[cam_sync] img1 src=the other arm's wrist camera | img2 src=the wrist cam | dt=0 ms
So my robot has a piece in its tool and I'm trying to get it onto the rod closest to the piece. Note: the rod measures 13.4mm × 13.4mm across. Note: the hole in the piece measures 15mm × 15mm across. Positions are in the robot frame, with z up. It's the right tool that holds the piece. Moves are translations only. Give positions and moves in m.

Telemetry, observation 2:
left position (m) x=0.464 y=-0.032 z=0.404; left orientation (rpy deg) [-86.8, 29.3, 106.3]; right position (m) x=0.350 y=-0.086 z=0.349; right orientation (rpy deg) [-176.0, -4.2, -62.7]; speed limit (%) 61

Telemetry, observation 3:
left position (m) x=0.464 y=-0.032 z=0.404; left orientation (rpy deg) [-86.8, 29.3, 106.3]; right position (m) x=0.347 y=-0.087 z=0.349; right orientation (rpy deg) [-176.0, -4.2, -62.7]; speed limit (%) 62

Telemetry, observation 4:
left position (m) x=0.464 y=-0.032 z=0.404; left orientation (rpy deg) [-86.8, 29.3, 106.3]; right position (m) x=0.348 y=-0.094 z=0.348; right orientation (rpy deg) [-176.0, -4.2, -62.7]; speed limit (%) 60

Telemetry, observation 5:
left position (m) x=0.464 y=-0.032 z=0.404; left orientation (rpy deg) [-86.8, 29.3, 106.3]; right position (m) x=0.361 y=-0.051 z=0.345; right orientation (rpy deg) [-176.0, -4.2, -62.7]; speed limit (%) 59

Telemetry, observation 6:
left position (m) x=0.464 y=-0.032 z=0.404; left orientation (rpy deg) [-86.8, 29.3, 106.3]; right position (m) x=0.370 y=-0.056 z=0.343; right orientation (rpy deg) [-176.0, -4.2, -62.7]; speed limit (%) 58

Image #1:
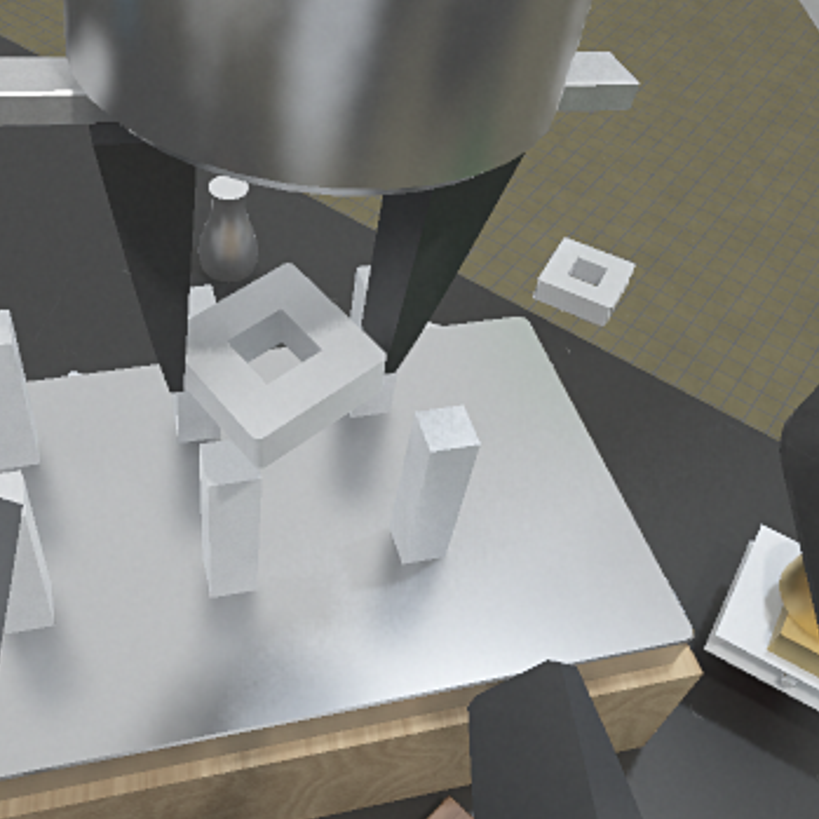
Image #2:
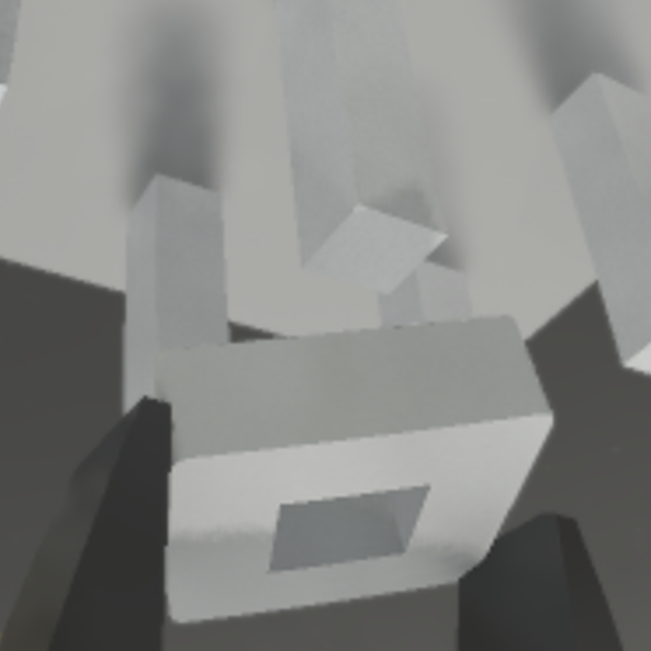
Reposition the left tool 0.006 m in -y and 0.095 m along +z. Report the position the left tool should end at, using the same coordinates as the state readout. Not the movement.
x=0.464 y=-0.038 z=0.499
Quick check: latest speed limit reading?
58%
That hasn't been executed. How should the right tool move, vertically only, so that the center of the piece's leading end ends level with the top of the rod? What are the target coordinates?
x=0.370 y=-0.056 z=0.315
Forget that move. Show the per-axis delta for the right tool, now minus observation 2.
x=0.020 y=0.030 z=-0.006
